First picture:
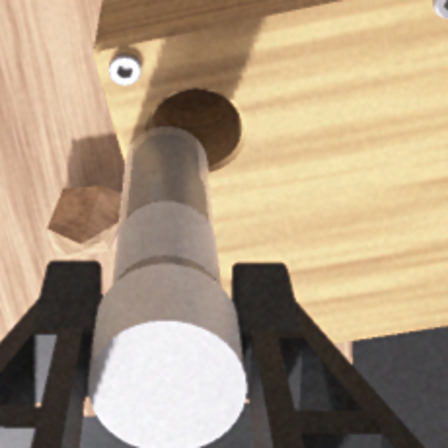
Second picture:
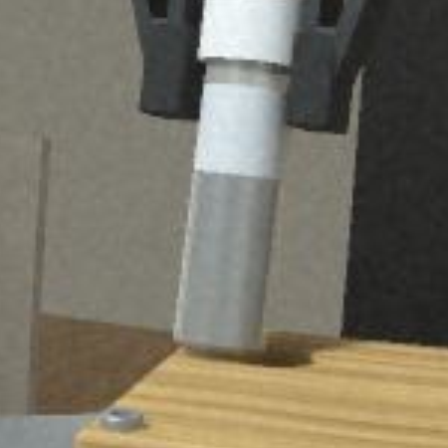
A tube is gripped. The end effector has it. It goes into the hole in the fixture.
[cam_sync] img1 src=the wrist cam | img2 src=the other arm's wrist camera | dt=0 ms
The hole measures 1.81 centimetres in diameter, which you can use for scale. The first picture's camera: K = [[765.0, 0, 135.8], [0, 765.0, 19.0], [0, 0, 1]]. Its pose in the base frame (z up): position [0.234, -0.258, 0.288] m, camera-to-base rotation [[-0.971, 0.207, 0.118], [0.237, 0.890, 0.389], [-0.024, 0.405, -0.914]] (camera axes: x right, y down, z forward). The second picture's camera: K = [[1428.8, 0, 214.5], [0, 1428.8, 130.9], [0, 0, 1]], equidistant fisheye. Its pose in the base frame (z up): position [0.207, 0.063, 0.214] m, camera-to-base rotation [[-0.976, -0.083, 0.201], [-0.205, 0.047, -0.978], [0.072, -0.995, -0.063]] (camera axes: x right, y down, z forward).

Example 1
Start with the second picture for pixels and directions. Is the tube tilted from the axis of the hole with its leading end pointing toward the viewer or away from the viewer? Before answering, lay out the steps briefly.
If it were straight, the tube would be seen about 78° from end-on
It's seen about 85° from end-on
Its tail end leans 85 - 78 = 7° away from the viewer, so its leading end points toward the viewer
So: Toward

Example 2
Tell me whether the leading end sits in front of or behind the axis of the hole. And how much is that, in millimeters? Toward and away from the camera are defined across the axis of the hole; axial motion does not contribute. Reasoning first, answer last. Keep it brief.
The second picture: leading end at [219, 348], hole at [263, 353]
The first picture: leading end at [166, 161], hole at [196, 131]
Let g be the gap along the axis, d the offset away from the second picture's camera, and s the offset to the right in the second picture
s ≈ -7.7 mm
In the second picture it looks 0.4 mm out along the axis: 0.98 g + 0.21 d = 0.4
In the first picture it looks 5.3 mm out along the axis: 0.54 g - 0.81 d - 0.25 s = 5.3
Solving: g = 1.1 mm, d = -3.4 mm
So: 3.4 mm in front

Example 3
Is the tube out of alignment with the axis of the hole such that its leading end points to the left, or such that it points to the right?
Left

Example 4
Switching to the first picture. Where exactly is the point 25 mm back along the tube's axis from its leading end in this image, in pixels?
[166, 230]

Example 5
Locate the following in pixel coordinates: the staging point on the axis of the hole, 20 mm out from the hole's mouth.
[201, 195]

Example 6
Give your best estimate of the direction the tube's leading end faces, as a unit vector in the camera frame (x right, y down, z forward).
[0.04, -0.28, 0.96]

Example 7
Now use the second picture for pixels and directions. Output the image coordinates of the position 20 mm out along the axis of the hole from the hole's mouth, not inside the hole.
[272, 240]

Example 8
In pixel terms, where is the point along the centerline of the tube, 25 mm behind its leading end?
[236, 203]

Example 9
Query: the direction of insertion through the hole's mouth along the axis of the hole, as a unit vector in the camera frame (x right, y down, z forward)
[-0.07, 1.00, 0.06]

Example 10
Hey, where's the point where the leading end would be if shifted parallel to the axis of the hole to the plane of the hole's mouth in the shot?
[218, 354]

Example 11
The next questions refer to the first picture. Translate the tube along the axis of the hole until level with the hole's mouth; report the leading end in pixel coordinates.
[166, 158]
